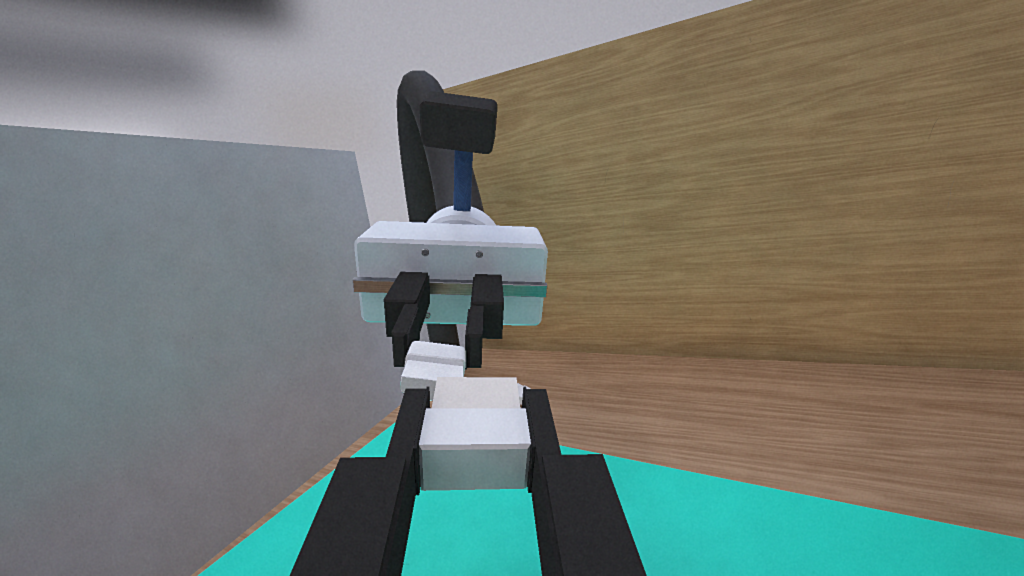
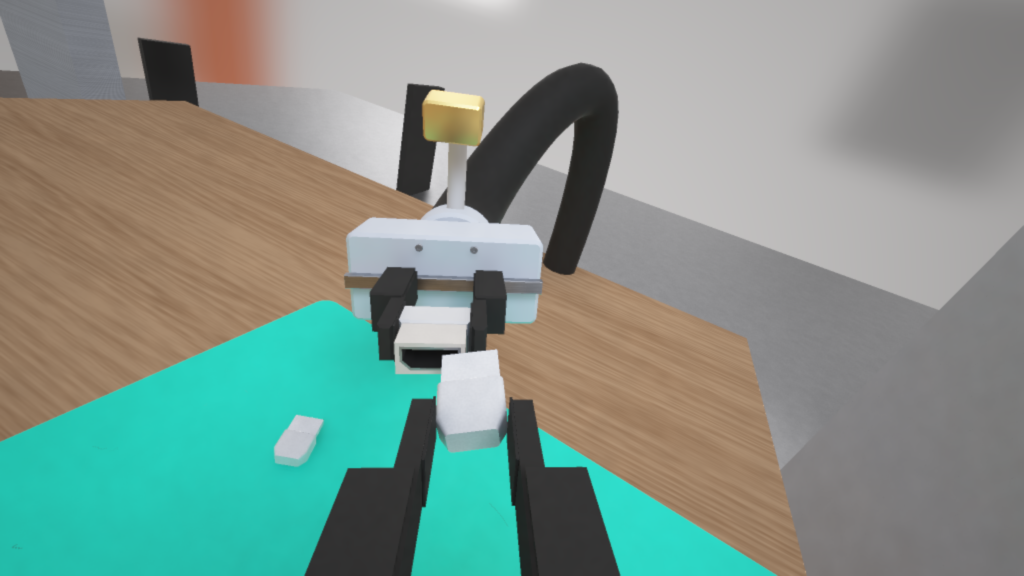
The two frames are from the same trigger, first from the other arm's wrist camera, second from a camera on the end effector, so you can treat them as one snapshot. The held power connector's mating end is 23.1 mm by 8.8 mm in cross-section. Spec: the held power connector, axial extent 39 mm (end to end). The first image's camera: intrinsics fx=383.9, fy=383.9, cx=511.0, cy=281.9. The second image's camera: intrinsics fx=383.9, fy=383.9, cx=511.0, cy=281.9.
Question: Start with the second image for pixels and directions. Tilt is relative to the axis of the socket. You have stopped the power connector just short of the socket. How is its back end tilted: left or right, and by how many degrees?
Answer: Right, 3.5°
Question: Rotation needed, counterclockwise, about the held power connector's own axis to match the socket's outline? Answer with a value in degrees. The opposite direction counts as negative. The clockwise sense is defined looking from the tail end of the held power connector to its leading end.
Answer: -8.0
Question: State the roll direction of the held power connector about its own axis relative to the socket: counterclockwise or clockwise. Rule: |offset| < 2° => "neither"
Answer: Counterclockwise
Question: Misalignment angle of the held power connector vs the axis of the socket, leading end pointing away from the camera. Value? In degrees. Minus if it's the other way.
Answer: -12.3
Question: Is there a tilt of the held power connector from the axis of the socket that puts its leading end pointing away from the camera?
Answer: No
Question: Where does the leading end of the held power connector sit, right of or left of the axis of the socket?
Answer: Right
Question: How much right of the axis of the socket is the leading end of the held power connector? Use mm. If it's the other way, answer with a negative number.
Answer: 17.3
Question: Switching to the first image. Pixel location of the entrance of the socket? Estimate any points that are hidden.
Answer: [476, 393]
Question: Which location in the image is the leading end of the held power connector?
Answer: [430, 390]
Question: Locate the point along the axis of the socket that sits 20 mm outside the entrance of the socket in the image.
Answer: [477, 363]
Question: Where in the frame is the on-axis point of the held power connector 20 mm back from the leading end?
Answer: [434, 369]
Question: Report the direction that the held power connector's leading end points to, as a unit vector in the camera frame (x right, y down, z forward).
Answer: [0.12, 0.17, -0.98]
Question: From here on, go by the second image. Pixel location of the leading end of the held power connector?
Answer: [471, 359]
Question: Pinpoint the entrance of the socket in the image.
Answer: [430, 358]
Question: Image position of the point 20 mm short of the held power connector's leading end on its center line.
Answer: [472, 396]
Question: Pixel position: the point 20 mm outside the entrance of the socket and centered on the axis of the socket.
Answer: [424, 387]
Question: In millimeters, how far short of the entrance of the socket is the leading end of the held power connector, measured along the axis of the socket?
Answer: 1.1 mm
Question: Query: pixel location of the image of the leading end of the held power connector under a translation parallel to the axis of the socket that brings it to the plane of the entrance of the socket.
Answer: [471, 358]
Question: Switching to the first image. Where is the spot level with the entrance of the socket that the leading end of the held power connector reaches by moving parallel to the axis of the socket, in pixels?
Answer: [430, 392]
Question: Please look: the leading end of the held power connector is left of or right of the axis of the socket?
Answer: Left
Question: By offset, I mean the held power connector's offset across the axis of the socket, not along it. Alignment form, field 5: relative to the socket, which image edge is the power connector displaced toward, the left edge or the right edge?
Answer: Left edge
